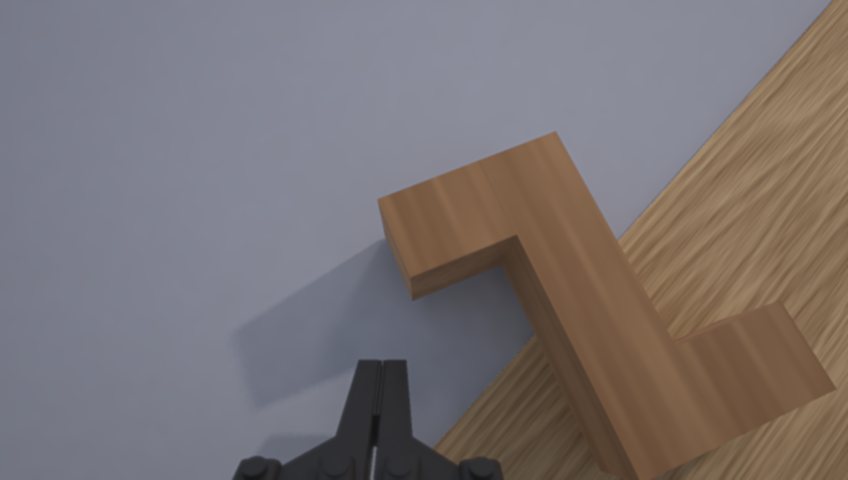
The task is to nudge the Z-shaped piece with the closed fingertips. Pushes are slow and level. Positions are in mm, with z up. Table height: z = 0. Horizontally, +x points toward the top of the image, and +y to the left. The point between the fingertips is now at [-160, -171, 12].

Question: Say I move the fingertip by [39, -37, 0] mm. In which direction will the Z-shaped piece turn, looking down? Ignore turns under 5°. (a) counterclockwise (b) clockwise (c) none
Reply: b

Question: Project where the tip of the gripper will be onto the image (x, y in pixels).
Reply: [521, 226]
